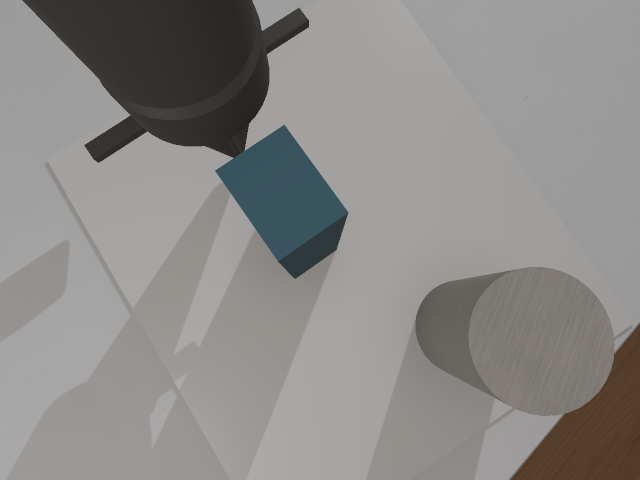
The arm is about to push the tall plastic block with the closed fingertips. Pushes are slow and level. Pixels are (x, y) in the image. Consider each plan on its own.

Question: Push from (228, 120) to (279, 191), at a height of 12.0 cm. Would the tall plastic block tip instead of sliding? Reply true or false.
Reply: true

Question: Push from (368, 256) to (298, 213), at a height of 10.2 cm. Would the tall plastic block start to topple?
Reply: Yes
